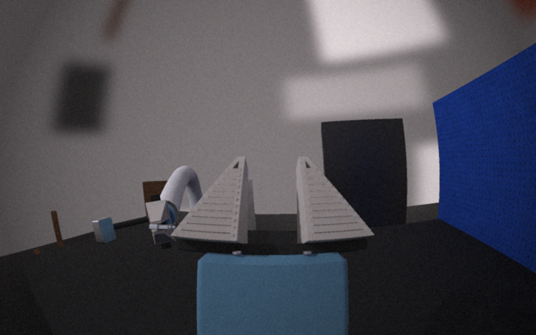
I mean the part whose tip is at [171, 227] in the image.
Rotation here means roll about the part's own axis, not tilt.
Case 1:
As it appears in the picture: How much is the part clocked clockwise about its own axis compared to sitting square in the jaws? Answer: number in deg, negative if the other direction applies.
16.1
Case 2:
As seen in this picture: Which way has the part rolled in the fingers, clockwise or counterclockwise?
Clockwise
